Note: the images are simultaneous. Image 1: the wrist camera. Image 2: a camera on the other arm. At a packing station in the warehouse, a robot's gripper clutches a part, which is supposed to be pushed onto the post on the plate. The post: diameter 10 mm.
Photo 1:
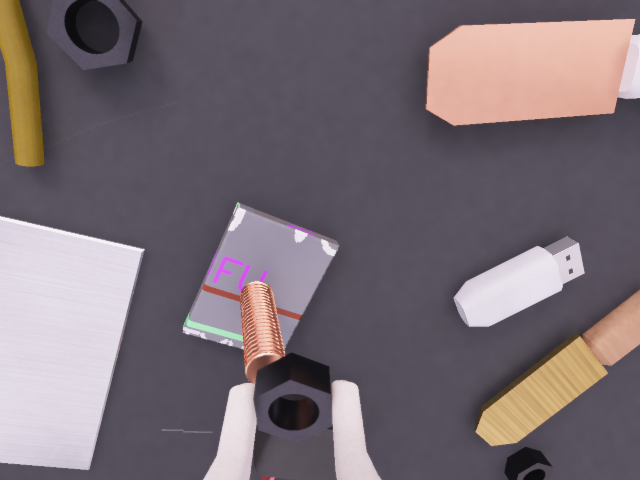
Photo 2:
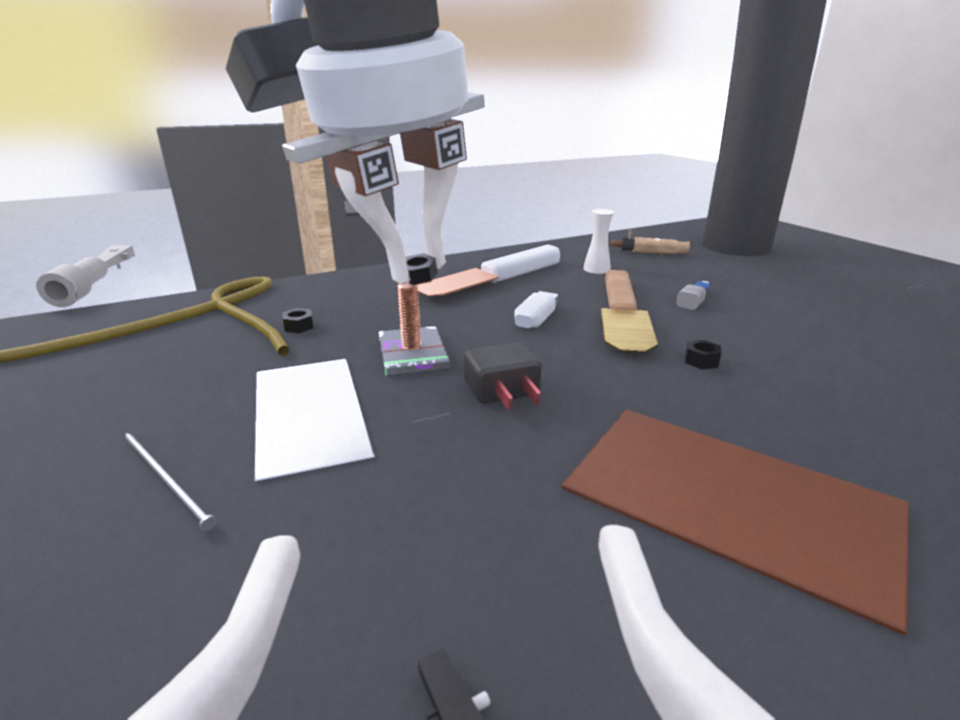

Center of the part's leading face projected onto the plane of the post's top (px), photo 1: x=292, y=373
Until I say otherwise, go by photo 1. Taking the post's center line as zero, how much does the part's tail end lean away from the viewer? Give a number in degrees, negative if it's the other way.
2
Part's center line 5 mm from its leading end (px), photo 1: x=294, y=399
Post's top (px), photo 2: x=407, y=284
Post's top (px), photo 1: x=266, y=370
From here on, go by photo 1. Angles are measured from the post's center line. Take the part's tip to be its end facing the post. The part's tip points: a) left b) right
b
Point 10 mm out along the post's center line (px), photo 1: x=271, y=402
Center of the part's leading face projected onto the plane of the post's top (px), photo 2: x=420, y=283
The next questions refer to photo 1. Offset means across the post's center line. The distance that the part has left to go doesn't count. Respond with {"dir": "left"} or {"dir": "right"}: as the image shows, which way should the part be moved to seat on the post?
{"dir": "left"}
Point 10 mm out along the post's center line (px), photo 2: x=406, y=265
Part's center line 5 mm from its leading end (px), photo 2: x=418, y=267
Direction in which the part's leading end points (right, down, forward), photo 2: [0.10, 0.80, 0.59]
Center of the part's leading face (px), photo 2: x=419, y=277
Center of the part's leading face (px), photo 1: x=294, y=383
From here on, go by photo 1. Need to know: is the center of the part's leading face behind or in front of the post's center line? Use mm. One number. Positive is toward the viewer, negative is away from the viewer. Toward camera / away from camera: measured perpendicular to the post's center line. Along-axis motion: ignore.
-2.5
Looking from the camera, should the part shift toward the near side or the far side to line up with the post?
Near side
